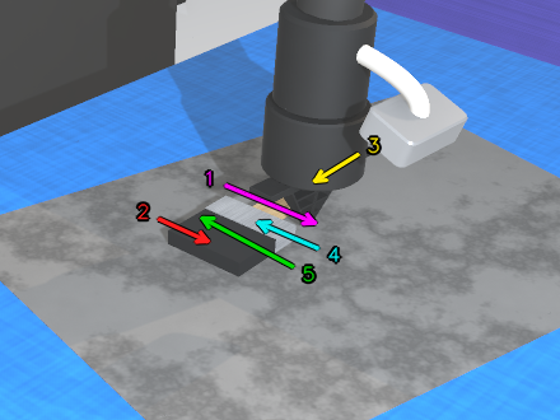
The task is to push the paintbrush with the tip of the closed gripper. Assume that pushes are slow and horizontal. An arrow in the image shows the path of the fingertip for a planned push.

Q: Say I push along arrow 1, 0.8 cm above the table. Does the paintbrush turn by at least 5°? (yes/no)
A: yes
